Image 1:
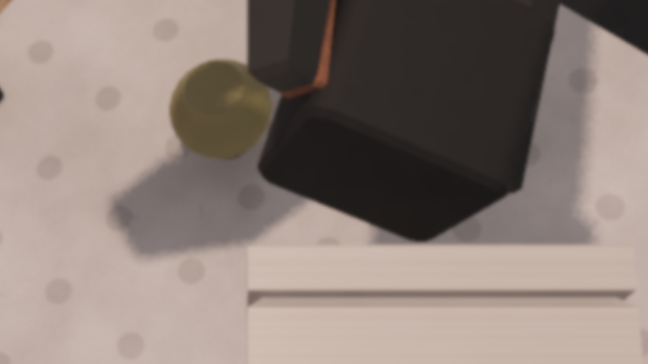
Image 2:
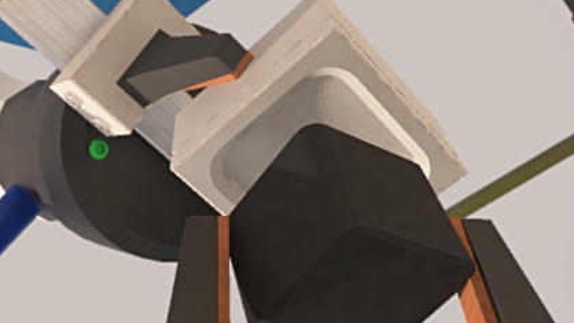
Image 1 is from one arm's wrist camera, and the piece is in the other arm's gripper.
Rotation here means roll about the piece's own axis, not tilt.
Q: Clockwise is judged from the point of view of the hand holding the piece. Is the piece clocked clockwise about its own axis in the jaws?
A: Yes
